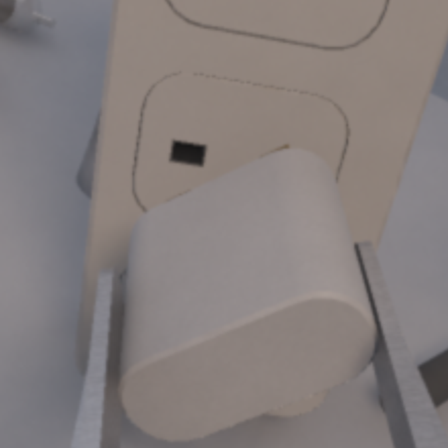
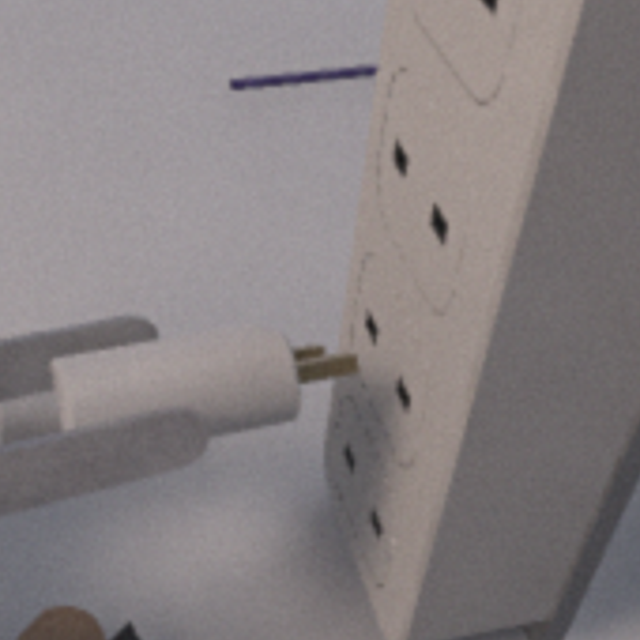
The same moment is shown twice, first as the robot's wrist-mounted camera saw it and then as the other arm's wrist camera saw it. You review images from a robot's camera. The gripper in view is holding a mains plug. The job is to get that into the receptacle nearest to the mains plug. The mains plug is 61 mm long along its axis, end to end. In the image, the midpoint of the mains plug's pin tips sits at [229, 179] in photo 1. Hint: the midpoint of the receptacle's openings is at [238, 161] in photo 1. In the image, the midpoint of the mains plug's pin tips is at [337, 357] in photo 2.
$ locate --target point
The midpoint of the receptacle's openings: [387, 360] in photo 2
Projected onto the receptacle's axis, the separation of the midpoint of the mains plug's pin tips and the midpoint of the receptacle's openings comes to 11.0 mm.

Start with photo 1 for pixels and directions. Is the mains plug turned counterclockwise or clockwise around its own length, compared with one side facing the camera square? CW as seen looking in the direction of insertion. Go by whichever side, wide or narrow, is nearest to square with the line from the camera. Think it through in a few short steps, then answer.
Across its tip, its midline runs from [169, 207] to [291, 150]
Square to the camera, that would run from [160, 185] to [297, 173]
So it's rolled about 22° counterclockwise
Answer: Counterclockwise
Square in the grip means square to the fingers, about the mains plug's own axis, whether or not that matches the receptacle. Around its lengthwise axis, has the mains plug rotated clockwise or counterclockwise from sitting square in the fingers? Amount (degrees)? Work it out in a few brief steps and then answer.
Across its tip, its midline runs from [169, 207] to [291, 150]
Square in the fingers, that would run from [161, 186] to [297, 172]
So it's rolled about 21° counterclockwise
Answer: Counterclockwise, 21°
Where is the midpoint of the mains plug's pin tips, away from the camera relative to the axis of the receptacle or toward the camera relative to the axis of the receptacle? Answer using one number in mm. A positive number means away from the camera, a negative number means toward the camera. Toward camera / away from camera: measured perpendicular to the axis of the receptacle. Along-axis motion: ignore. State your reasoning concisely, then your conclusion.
Photo 1: tip at [229, 179], receptacle at [238, 161]
Photo 2: tip at [337, 357], receptacle at [387, 360]
Let g be the gap along the axis, d the offset away from photo 1's camera, and s the offset to the right in photo 1
s ≈ -1.9 mm
In photo 1 it looks 3.6 mm out along the axis: 0.44 g + 0.9 d + 0.01 s = 3.6
In photo 2 it looks 10.7 mm out along the axis: 0.95 g + 0.18 d - 0.27 s = 10.7
Solving: g = 11.0 mm, d = -1.3 mm
Answer: -1.3
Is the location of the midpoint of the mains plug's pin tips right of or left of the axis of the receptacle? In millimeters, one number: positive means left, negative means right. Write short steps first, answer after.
Tip at [229, 179], receptacle at [238, 161]
Gap along the axis ≈ 11.0 mm
Pushed straight in, it lands at [229, 156]
Its miss has a component of 9.0 px left
Scale that way ≈ 4.62 px/mm
Offset = 9.0 / 4.62 = 1.9 mm
Answer: 1.9
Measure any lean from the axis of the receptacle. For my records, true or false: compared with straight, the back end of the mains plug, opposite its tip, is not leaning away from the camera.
False
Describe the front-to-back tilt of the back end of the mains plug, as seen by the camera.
Leaning away from the camera
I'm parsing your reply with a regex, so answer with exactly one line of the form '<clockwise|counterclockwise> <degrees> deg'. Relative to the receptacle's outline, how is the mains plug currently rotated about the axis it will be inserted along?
counterclockwise 37 deg
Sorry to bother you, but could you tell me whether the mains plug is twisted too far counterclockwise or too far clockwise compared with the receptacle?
Counterclockwise
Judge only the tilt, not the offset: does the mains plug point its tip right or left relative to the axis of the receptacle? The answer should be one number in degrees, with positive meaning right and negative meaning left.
-2
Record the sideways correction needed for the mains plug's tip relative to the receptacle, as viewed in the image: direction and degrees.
Right, 2°
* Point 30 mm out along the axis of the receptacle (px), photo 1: [239, 231]
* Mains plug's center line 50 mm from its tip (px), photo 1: [242, 330]
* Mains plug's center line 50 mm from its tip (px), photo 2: [114, 400]
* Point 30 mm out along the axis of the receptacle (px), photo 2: [256, 378]
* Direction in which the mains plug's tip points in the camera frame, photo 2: [0.95, -0.19, 0.25]
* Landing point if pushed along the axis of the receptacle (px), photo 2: [384, 350]
